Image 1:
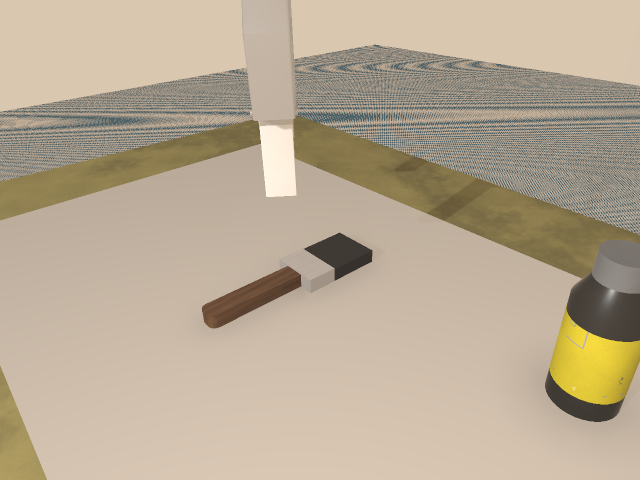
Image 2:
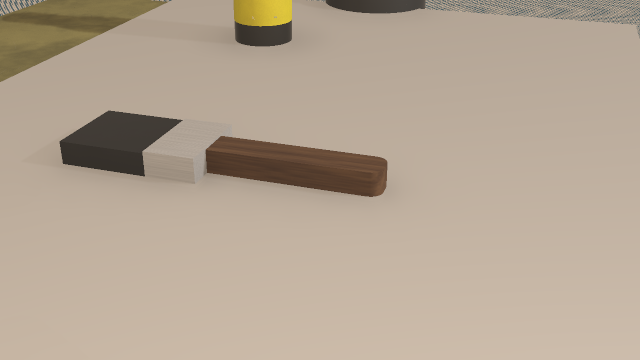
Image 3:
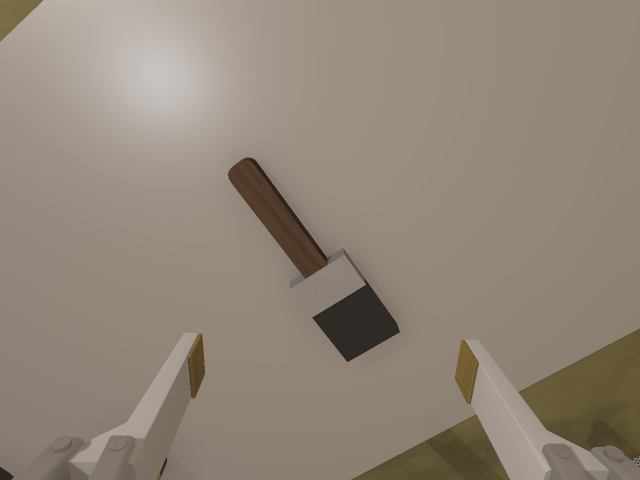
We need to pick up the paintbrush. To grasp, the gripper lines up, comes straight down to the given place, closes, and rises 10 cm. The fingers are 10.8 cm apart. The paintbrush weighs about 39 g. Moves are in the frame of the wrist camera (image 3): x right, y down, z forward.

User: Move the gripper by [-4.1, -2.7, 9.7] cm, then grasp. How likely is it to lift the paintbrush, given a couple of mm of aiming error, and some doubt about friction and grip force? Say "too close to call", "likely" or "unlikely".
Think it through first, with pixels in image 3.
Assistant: Open fingertips: [185, 270] and [346, 275]
Their height above the table: 0.6 cm
Way in: a finger hits the paintbrush at [350, 265].
Answer: unlikely
